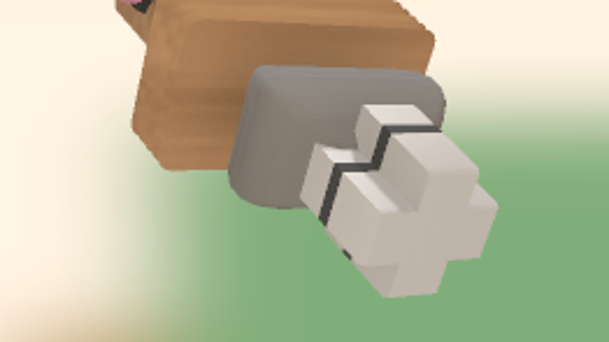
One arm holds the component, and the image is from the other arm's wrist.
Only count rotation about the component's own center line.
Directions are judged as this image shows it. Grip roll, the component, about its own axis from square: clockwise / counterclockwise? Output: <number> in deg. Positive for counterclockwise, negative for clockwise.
21
